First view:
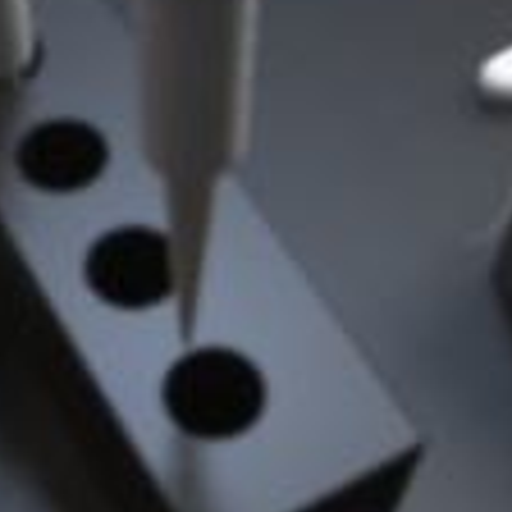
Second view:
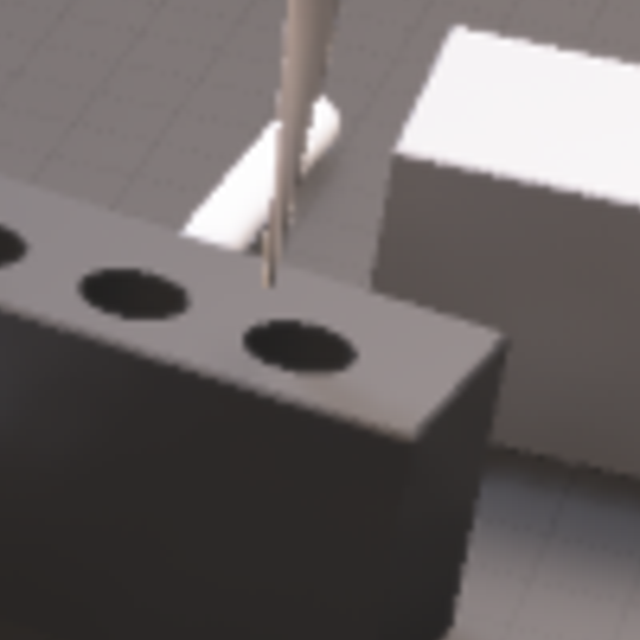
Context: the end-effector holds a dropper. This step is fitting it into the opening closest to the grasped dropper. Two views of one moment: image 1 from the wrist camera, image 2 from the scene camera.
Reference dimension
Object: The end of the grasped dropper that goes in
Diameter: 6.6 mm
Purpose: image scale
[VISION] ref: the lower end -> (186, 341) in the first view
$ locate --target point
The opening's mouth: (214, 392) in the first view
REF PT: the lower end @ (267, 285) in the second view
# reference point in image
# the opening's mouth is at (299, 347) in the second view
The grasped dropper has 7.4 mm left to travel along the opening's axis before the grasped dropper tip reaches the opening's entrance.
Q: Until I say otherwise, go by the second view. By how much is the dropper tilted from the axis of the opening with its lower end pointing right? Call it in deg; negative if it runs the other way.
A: 0

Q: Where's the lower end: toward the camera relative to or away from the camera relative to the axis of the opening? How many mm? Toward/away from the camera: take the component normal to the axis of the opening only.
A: 0 mm
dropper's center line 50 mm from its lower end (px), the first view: (192, 78)
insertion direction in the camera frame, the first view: [0.01, 0.53, 0.85]
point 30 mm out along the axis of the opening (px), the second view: (339, 118)
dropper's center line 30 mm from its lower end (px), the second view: (306, 53)
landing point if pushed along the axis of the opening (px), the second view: (258, 340)
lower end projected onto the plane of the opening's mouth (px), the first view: (185, 369)

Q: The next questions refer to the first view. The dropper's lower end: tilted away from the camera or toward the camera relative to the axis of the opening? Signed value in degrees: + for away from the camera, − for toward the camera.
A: 0
